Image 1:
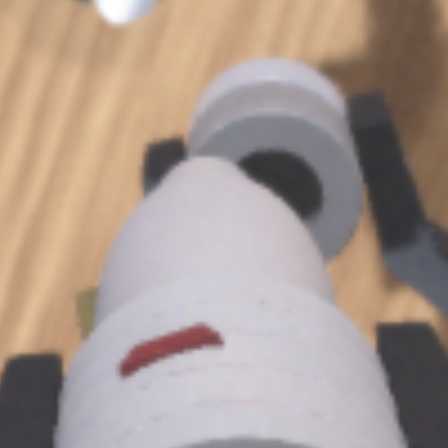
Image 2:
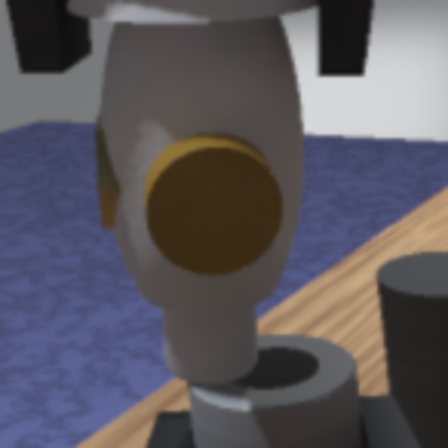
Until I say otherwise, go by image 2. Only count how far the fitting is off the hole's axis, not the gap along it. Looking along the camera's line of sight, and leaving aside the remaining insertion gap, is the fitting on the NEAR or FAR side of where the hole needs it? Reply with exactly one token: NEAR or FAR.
FAR
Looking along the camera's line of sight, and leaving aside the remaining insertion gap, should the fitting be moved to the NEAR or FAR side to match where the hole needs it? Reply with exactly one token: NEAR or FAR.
NEAR
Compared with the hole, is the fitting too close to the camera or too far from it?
Too far
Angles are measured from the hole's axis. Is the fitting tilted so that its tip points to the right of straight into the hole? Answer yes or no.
no
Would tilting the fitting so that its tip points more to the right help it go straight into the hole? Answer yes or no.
yes
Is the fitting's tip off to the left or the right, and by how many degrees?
The left, 3°
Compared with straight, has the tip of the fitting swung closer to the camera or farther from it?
farther
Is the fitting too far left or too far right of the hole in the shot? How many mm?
Left, 7.5 mm
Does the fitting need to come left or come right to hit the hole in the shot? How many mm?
Right, 7.5 mm
